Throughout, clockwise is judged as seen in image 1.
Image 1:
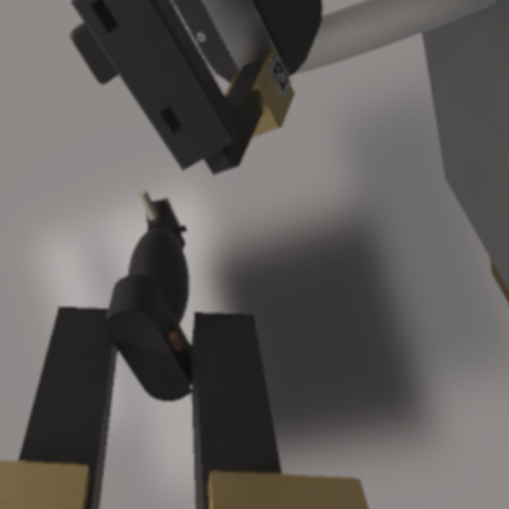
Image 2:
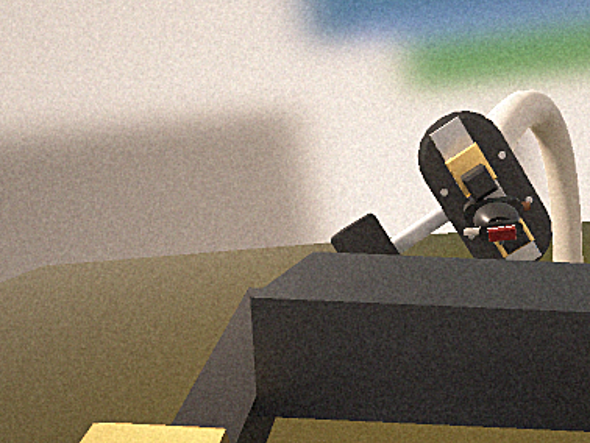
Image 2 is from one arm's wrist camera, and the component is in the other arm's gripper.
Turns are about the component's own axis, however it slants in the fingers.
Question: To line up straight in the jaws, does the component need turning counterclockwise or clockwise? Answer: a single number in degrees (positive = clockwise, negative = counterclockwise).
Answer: +26
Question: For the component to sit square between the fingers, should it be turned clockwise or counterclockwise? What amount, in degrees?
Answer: 26° clockwise
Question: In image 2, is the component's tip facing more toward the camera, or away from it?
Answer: toward
